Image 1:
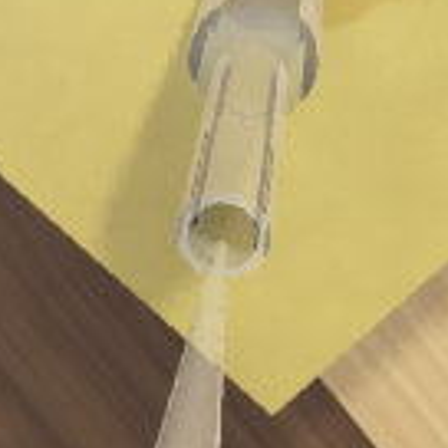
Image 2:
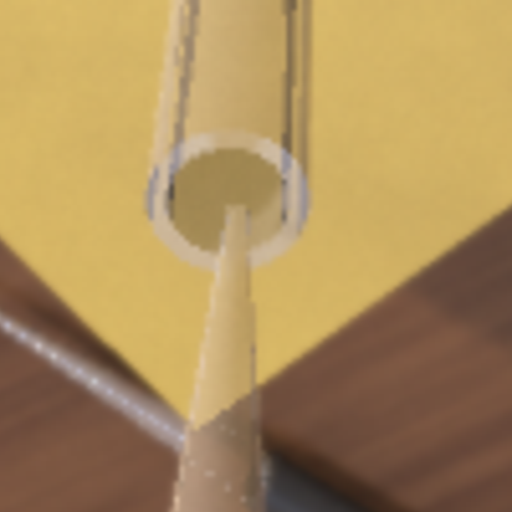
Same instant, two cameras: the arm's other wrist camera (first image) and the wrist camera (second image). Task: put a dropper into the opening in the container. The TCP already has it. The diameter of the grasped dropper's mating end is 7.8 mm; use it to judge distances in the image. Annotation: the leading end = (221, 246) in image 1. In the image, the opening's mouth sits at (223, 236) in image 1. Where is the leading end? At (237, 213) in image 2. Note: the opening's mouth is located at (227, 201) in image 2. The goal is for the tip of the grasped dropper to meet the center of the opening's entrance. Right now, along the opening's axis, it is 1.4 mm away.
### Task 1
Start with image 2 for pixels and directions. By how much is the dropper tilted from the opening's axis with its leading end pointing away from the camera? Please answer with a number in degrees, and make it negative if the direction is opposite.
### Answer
0
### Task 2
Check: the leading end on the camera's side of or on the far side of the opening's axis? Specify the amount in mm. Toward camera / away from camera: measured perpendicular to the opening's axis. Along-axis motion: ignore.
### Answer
0 mm
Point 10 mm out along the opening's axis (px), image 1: (216, 274)
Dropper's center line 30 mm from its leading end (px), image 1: (199, 377)
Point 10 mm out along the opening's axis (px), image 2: (222, 273)
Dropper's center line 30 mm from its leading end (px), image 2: (221, 456)
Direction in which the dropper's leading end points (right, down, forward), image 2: [-0.06, -0.34, 0.94]
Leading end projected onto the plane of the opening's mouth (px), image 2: (237, 203)
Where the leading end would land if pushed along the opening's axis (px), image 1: (222, 241)
